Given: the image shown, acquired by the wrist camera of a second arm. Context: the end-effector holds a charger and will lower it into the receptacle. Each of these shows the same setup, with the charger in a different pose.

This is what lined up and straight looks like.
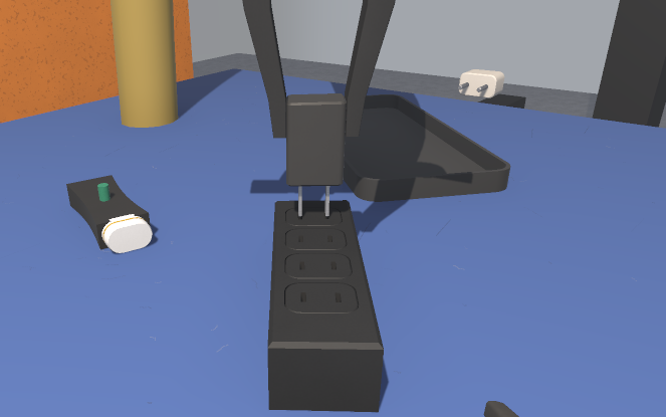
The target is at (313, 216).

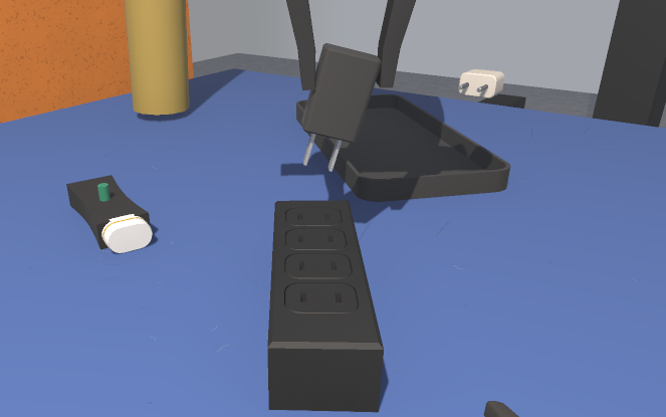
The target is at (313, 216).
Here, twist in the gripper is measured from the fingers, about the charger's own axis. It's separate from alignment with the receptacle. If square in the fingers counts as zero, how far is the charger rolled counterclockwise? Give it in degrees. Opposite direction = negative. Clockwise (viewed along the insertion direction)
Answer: 0

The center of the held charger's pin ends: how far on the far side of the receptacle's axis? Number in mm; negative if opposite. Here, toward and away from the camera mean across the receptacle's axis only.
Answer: 16

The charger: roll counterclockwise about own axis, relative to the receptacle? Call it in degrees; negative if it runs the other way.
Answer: 1

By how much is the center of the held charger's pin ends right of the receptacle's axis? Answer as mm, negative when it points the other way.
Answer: 1
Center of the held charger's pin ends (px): (317, 166)
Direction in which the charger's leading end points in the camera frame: [-0.22, 0.86, 0.45]
